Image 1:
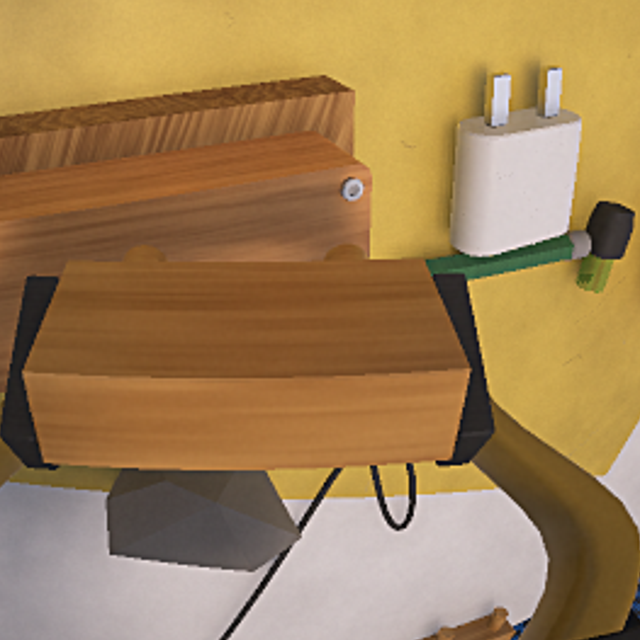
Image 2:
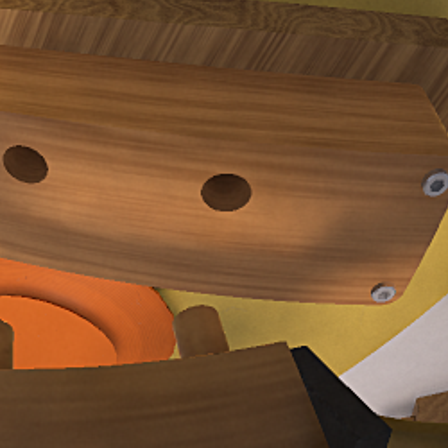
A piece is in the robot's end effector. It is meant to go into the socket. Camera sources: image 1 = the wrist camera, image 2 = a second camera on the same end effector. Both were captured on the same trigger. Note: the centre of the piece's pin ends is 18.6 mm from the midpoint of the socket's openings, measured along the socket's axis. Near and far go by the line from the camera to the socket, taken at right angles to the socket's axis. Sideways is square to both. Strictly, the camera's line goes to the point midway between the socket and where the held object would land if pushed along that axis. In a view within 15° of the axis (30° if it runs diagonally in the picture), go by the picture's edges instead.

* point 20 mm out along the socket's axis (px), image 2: [97, 259]
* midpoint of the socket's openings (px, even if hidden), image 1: [218, 309]
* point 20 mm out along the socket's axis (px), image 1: [248, 358]
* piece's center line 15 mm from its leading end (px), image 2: [101, 394]
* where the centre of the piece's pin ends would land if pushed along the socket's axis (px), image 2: [115, 256]
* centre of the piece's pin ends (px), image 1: [245, 263]

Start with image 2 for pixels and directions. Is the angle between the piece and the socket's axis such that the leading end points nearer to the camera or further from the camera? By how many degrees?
5 degrees further
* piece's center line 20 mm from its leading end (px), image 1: [246, 324]

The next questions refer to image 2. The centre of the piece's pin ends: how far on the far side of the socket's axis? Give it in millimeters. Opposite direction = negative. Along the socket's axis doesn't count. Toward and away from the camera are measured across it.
21

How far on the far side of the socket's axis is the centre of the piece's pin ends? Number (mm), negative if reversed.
21
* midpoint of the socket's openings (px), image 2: [123, 180]
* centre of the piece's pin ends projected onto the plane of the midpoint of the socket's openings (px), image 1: [216, 224]
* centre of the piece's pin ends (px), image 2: [93, 326]

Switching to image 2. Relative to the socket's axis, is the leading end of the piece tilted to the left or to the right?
left
